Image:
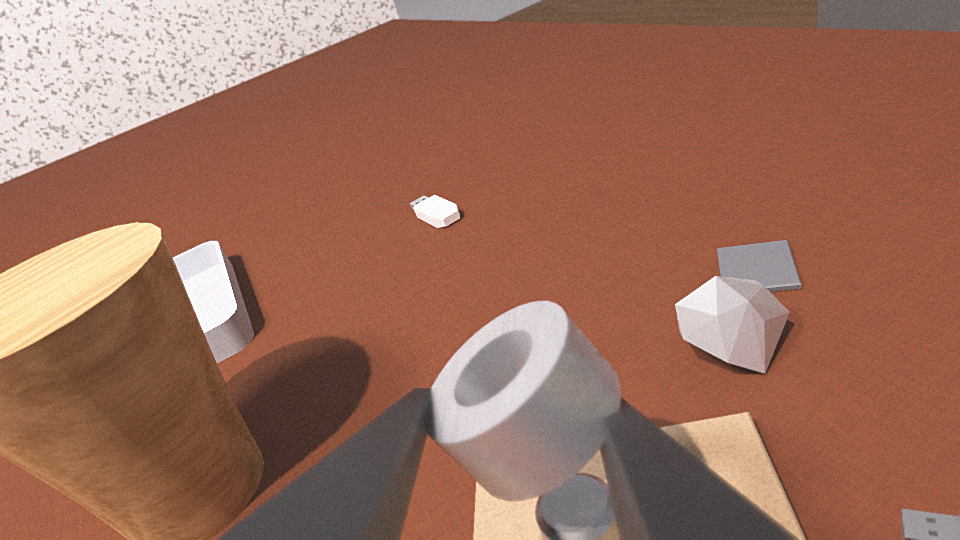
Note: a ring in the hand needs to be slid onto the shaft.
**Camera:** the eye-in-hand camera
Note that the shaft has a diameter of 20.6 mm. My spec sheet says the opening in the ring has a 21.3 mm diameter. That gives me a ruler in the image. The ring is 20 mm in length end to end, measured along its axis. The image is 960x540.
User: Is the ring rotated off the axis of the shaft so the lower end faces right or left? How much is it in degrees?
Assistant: right, 21 degrees
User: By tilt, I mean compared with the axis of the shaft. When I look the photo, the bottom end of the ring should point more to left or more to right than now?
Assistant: left
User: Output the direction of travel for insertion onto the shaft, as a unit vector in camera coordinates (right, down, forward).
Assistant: [0.29, 0.81, 0.51]
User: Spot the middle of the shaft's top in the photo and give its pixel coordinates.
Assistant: [573, 502]
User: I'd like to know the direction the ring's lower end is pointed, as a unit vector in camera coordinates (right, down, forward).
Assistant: [0.63, 0.71, 0.33]
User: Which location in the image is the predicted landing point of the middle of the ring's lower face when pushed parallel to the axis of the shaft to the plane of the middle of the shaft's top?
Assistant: [573, 502]
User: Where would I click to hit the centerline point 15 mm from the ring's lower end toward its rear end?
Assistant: [505, 381]
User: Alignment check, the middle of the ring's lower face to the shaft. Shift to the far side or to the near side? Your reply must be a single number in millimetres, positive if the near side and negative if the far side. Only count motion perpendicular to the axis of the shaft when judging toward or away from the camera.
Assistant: 0.0
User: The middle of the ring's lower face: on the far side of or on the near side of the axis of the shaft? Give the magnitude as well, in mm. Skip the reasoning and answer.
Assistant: 0.0 mm
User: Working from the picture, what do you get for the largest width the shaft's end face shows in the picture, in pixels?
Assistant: 67 px
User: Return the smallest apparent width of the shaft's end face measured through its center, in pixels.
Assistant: 57 px
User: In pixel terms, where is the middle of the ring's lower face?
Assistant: [546, 424]
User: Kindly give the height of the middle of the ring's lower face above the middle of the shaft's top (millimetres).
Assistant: 28.1 mm
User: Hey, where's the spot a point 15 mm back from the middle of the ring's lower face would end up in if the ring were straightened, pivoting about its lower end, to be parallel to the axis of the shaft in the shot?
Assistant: [529, 376]
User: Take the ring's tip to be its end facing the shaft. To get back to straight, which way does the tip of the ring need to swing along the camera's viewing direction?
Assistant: Away from the camera
